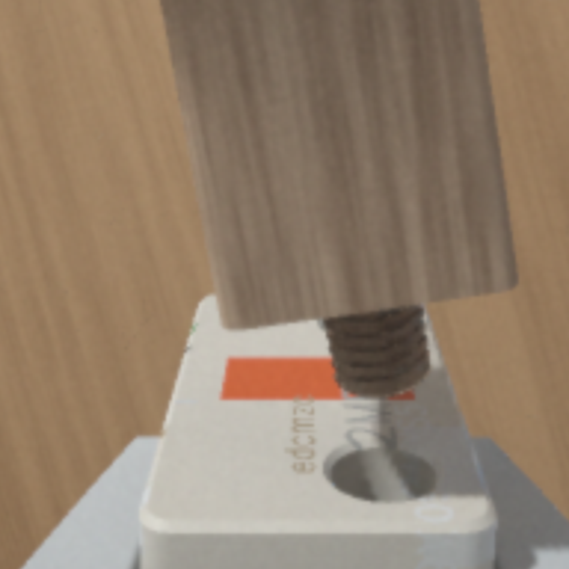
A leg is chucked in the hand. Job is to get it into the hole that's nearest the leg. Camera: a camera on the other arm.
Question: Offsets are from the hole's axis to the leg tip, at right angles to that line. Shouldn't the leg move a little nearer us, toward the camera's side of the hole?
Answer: Yes
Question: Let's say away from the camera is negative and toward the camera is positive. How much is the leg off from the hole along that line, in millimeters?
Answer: -1.6 mm
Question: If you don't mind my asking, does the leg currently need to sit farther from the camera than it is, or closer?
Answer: closer
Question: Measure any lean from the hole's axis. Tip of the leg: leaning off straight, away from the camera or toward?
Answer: Away
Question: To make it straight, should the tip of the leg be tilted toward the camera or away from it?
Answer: The tip should be tilted 7° toward the camera.
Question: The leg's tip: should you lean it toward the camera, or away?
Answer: toward
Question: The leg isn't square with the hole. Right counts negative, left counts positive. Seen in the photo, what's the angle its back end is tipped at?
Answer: 9°
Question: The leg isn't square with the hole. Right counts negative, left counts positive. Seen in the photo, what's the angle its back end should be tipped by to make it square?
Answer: -9°
